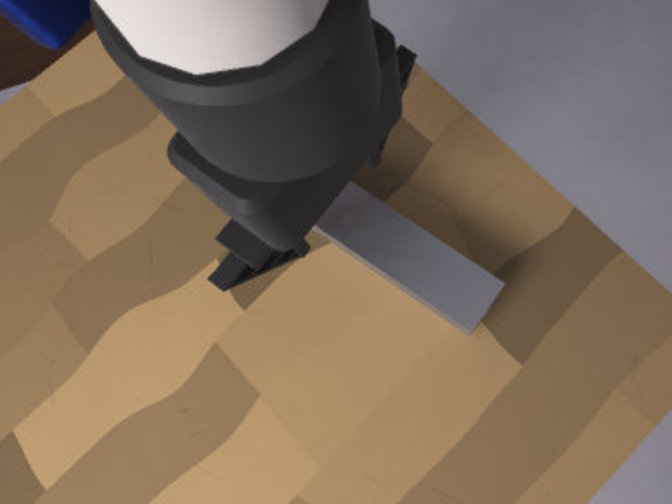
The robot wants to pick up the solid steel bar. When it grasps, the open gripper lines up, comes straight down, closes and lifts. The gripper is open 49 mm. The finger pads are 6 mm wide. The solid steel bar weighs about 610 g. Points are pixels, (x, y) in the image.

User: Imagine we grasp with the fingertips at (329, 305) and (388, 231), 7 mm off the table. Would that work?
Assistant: No
